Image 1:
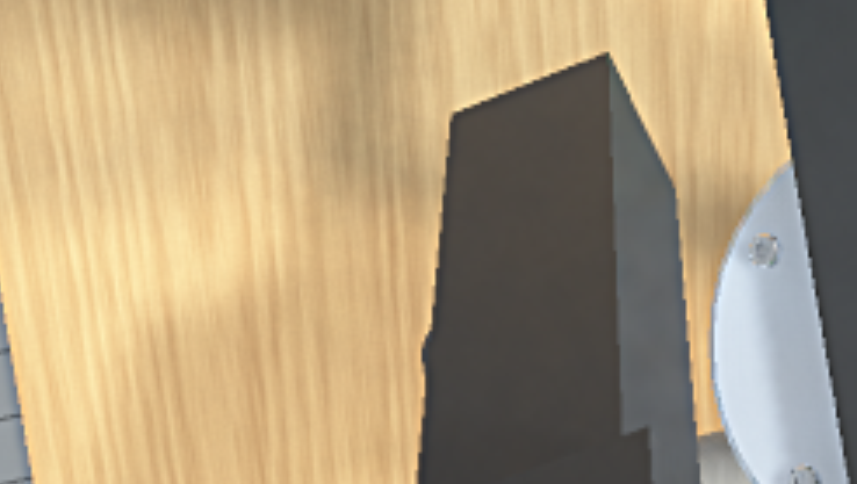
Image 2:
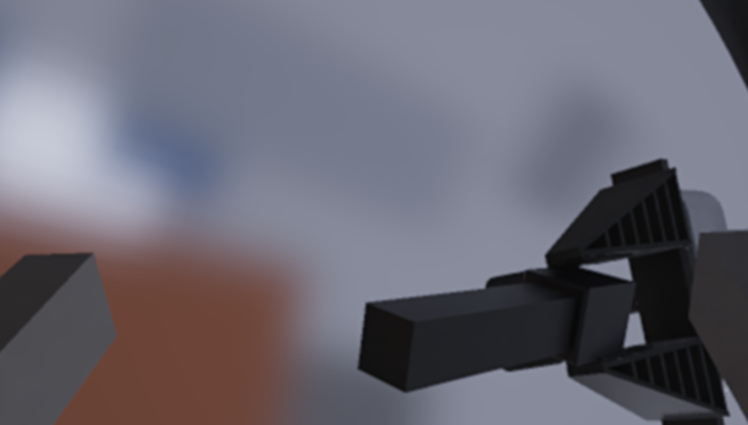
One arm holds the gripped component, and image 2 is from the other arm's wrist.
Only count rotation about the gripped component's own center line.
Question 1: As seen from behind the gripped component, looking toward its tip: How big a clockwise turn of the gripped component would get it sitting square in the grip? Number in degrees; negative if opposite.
+24.1
